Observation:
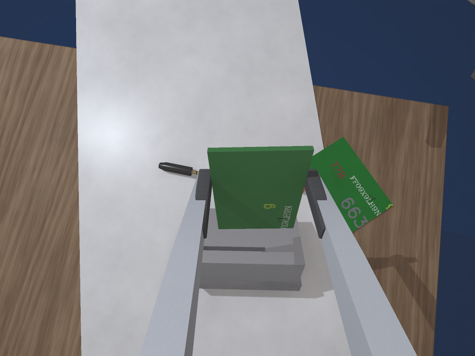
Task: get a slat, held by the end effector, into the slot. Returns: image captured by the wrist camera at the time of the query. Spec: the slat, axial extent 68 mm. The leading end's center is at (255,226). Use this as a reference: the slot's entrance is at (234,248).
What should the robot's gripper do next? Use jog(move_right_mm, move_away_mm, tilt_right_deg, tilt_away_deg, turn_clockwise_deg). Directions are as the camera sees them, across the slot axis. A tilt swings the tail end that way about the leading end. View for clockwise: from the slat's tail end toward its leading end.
jog(-15.4, 8.4, 1, 3, 2)
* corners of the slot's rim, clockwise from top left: (203,245), (264,247), (265,251), (203,249)
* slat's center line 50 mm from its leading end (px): (258,175)
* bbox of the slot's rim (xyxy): [203, 245, 265, 251]
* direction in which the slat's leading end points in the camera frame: [0.02, 0.68, 0.73]
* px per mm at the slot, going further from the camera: 1.1
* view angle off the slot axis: 30°
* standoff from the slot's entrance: 43.1 mm
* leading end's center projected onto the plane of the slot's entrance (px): (253,258)
